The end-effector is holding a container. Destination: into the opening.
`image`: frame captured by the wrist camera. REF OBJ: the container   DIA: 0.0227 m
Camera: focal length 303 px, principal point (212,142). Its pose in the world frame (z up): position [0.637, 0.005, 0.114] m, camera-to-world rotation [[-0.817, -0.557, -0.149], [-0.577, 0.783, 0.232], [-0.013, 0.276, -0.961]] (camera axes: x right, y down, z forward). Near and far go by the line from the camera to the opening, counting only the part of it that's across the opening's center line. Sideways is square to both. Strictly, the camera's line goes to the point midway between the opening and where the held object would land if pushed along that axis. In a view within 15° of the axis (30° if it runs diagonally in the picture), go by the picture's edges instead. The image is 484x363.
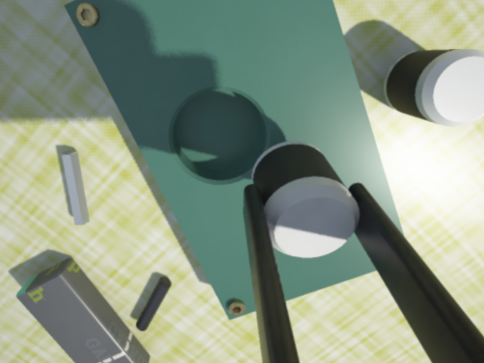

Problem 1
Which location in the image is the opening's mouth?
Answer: (219,137)
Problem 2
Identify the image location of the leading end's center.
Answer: (287,170)
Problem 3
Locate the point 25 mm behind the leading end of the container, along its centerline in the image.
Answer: (313,228)
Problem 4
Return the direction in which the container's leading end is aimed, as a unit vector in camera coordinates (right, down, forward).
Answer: [-0.02, -0.46, 0.89]
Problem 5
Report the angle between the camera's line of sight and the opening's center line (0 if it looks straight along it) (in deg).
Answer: 15 deg
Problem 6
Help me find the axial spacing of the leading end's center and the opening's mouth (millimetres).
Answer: 10.3 mm
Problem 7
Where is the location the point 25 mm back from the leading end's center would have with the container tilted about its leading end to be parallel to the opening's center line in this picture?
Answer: (312,210)
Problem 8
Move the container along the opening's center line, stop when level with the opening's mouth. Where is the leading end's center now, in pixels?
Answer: (281,159)
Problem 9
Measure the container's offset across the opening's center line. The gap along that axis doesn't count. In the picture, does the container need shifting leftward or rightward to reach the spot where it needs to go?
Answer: It needs shifting leftward.
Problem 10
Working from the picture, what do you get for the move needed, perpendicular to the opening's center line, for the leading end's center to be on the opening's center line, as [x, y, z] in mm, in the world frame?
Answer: [21.6, 5.9, 0.0]
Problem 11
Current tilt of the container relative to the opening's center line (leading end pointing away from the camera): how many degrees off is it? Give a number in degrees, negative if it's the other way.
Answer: -11
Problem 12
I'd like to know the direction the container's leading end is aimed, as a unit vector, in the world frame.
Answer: [0.14, -0.14, -0.98]
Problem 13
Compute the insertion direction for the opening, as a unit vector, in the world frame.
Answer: [0.00, 0.00, -1.00]
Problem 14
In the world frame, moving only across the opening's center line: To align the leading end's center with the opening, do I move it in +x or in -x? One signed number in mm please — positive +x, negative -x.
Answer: 21.6
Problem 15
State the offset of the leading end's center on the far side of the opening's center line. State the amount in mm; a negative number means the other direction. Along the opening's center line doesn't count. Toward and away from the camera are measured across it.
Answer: 14.7
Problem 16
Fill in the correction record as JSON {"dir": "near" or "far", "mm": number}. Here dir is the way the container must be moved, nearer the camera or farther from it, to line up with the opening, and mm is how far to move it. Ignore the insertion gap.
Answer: {"dir": "near", "mm": 14.7}
